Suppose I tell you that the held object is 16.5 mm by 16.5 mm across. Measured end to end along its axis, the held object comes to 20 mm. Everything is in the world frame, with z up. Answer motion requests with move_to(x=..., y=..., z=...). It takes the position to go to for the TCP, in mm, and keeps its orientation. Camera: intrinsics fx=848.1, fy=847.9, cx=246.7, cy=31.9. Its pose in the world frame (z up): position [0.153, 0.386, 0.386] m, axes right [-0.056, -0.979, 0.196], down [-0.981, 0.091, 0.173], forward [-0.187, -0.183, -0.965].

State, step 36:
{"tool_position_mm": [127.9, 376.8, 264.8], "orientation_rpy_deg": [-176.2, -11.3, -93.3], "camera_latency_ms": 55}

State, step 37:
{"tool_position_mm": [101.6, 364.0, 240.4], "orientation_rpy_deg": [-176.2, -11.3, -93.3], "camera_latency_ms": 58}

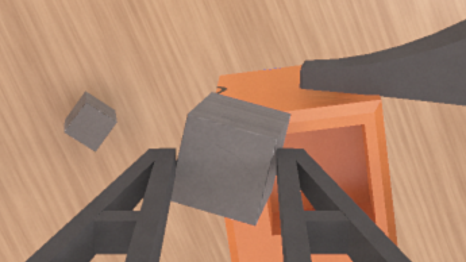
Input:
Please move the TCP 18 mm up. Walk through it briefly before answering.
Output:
Now at [101.6, 364.0, 240.4]
Move by [0.0, 0.0, 18.0]
x: 101.6 + 0.0 = 101.6
y: 364.0 + 0.0 = 364.0
z: 240.4 + 18.0 = 258.4
=> move_to(x=101.6, y=364.0, z=258.4)
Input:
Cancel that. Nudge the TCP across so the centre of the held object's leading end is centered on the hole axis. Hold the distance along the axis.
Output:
move_to(x=90.8, y=349.4, z=243.5)
